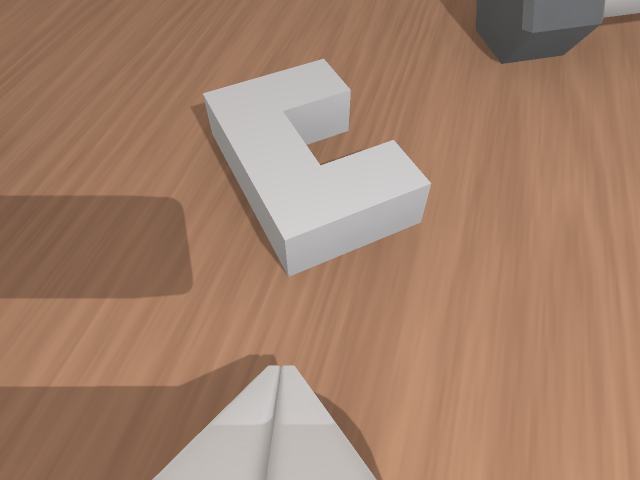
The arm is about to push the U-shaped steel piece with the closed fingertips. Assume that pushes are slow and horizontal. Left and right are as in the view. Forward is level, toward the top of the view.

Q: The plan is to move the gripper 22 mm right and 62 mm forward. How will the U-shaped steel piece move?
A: It slides, and turns counterclockwise by about 15° (seen from above).
